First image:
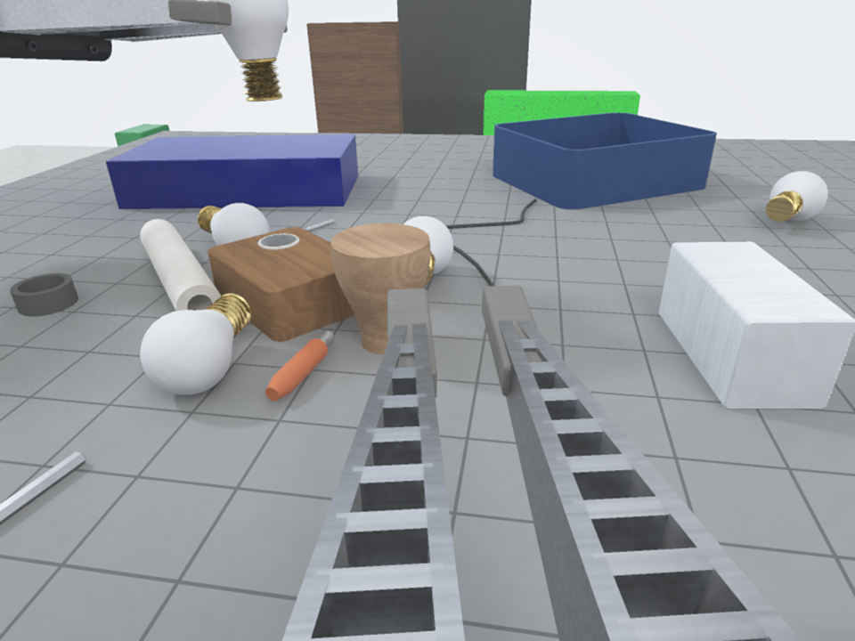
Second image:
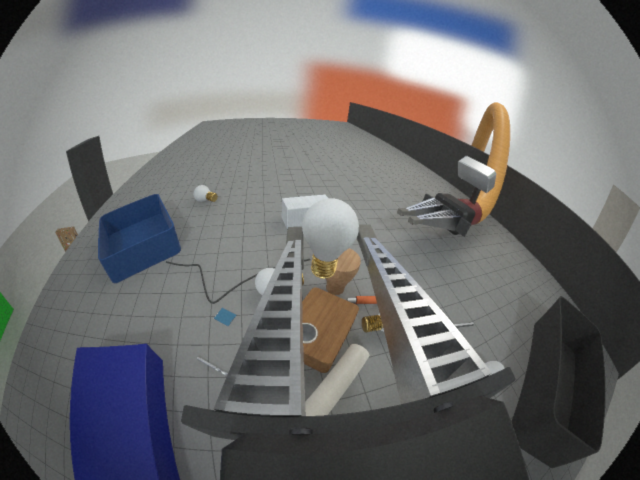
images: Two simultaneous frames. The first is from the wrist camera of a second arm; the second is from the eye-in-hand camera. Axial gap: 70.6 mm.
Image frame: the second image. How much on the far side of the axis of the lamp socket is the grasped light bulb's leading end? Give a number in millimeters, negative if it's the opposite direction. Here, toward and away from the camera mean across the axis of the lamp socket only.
10
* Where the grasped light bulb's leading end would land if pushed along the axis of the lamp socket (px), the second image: [313, 323]
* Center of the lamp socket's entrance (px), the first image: [278, 240]

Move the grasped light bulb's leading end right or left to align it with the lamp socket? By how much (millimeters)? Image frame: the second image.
6 mm left

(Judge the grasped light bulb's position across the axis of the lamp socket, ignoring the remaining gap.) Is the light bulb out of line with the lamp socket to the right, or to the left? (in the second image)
right
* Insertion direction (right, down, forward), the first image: [0.02, 0.88, 0.48]
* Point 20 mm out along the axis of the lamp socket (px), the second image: [307, 320]
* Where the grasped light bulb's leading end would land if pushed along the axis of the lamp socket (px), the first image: [285, 247]
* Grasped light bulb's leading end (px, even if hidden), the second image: [323, 270]

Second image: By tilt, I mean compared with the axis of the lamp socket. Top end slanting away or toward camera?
toward
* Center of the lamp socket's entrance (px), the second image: [305, 332]

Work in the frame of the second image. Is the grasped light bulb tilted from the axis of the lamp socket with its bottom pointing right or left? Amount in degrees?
0°
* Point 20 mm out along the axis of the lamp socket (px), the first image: [272, 202]
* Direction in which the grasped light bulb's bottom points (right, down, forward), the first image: [0.05, 0.88, 0.47]
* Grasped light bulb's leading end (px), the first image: [264, 99]
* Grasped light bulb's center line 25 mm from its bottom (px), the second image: [327, 242]
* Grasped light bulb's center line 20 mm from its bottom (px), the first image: [256, 50]

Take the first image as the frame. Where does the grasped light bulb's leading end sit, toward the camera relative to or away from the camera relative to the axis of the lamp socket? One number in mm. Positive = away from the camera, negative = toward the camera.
-11

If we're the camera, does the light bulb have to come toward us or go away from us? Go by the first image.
away from us

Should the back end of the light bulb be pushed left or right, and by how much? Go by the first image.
Right, 2°

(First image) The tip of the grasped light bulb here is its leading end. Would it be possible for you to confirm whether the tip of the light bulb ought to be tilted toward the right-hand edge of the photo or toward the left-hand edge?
It ought to be tilted toward the left-hand edge.
